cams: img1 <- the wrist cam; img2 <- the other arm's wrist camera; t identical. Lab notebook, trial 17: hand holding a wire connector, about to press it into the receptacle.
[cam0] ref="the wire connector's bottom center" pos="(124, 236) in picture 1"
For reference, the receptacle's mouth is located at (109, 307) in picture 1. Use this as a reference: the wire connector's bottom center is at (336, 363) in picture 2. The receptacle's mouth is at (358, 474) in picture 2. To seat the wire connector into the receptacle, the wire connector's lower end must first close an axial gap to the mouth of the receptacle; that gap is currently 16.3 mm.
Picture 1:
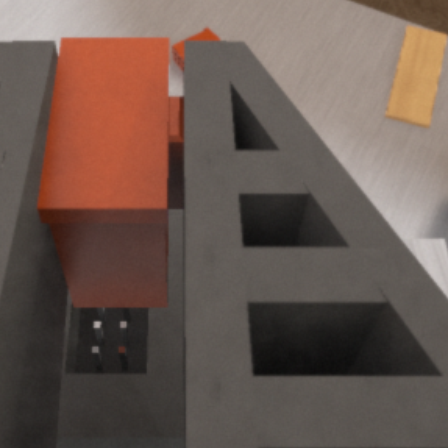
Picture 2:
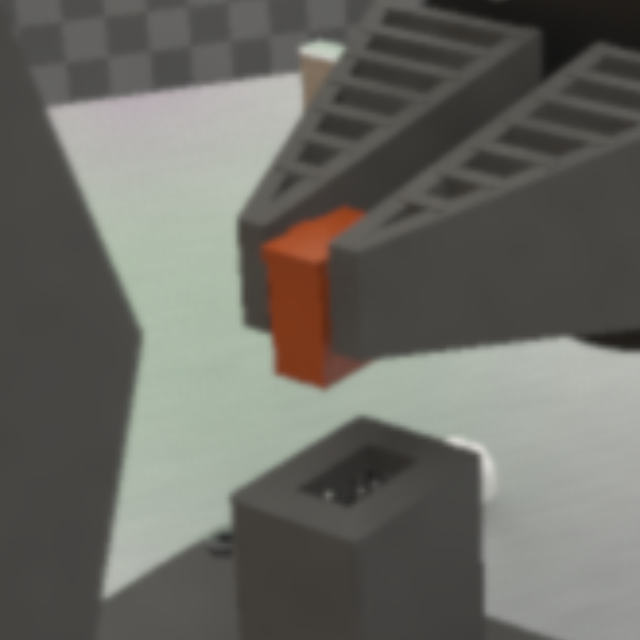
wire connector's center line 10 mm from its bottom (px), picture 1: (117, 179)
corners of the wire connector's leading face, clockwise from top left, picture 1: (87, 172), (169, 172), (167, 308), (74, 308)
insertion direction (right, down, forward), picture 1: [0.00, 0.60, 0.80]
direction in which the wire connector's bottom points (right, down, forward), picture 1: [0.00, 0.60, 0.80]
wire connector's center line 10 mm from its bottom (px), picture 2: (333, 295)
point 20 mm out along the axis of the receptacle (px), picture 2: (352, 342)
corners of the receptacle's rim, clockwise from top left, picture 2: (295, 489), (368, 443), (419, 460), (348, 507)
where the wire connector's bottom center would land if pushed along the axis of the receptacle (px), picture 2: (341, 470)
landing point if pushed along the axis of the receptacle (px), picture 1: (133, 305)
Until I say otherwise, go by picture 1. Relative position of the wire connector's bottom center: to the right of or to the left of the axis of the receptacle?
right
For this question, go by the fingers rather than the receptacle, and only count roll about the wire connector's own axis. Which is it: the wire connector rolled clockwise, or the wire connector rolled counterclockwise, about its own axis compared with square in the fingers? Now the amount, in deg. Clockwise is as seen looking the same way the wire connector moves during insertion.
0°
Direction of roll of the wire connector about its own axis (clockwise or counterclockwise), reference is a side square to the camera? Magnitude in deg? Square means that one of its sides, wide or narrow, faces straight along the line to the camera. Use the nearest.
9° clockwise
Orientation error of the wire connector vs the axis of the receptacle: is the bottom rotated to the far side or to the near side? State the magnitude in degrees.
0°
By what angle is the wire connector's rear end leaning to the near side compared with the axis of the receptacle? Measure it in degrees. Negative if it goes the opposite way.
0
